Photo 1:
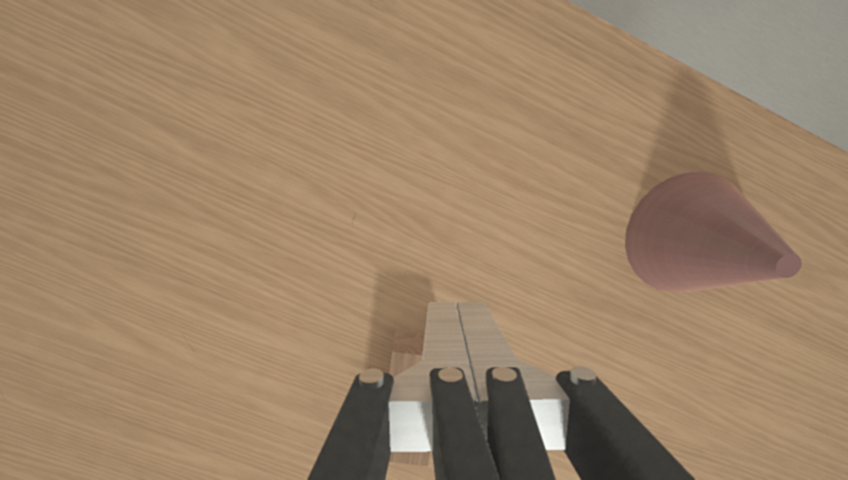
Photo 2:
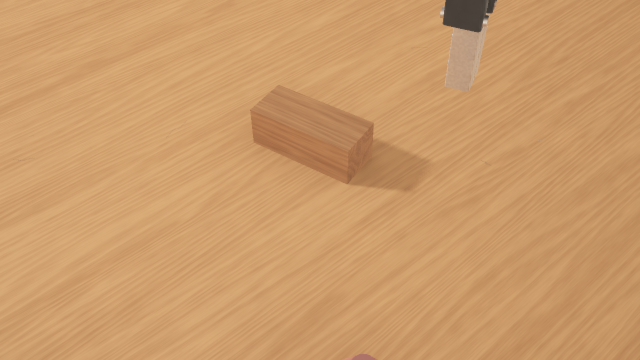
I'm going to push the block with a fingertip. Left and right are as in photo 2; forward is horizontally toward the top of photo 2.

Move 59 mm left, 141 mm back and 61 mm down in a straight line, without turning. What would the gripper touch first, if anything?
The plastic cone
